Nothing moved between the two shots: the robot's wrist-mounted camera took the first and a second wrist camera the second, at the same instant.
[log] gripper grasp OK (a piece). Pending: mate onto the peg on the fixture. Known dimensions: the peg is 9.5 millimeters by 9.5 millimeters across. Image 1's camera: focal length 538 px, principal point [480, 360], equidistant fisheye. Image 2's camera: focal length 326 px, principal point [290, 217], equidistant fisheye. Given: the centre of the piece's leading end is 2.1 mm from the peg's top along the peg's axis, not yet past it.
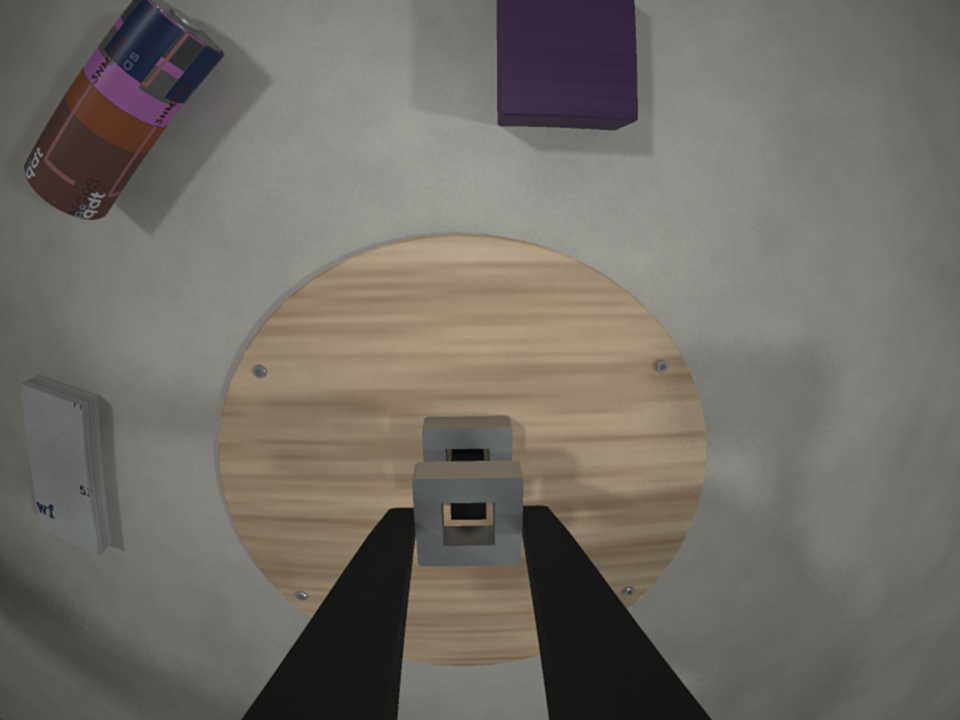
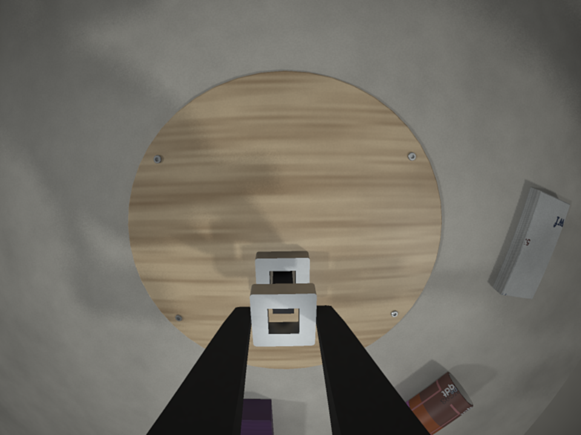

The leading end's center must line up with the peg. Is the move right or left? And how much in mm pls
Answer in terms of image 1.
right, 0.1 mm
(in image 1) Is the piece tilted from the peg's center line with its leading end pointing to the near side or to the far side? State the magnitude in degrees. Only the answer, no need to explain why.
0 degrees
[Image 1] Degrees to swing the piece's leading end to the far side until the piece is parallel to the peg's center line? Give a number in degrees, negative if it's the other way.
0
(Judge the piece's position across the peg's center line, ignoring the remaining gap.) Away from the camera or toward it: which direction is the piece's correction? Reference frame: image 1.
Away from the camera.
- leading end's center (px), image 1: [468, 505]
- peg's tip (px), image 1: [468, 505]
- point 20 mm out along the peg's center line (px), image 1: [469, 550]
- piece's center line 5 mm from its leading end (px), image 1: [468, 515]
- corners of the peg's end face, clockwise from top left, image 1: [449, 490], [486, 489], [486, 519], [450, 520]
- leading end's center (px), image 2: [283, 309]
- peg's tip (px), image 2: [283, 304]
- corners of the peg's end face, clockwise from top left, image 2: [271, 295], [294, 295], [294, 313], [272, 314]
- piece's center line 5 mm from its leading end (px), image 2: [283, 316]
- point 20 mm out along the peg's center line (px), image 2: [283, 332]
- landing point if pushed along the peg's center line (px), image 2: [283, 307]
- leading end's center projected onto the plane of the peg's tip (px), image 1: [468, 501]
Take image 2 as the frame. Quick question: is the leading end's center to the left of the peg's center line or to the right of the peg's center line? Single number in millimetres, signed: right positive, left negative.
0.0
